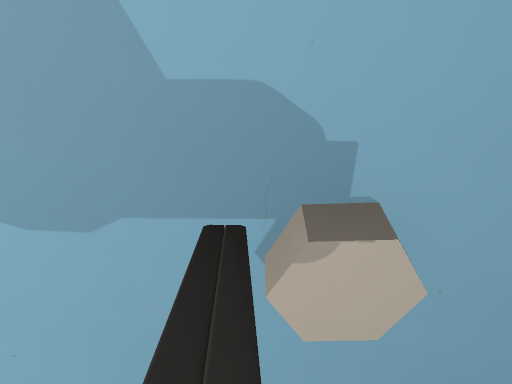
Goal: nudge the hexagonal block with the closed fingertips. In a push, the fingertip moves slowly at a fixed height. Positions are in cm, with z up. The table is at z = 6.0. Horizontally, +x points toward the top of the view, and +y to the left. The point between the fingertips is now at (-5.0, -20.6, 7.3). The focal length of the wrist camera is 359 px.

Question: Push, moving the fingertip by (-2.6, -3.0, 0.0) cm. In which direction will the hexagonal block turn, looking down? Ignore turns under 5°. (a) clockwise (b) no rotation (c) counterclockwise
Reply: c
